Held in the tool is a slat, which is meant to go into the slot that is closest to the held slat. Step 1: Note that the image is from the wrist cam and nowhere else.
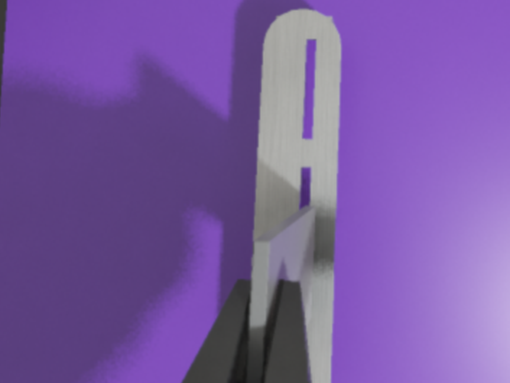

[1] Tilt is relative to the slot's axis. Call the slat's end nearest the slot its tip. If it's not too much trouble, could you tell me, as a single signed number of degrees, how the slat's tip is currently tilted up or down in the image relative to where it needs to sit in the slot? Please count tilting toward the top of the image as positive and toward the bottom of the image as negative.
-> -2°
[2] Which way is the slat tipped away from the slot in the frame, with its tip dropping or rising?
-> dropping
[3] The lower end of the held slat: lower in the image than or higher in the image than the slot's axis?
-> lower
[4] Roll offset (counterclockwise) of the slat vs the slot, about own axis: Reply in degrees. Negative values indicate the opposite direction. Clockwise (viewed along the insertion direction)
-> 0
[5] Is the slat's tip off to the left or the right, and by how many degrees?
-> The right, 2°
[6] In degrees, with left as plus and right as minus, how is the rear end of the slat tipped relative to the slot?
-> +2°
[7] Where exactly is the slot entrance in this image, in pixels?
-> (304, 219)
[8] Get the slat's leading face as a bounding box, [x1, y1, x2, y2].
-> [301, 205, 315, 317]
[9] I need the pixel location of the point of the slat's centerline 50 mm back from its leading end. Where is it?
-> (269, 313)
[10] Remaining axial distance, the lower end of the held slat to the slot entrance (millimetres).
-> Unclear when looking along the axis: roughly 0 to 14 mm. A look from the side would settle it.
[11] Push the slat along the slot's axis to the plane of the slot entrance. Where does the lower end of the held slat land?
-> (309, 257)
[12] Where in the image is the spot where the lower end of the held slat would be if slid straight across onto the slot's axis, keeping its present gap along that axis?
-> (302, 221)
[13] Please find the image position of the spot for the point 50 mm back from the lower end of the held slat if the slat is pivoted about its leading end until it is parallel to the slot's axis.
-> (276, 320)
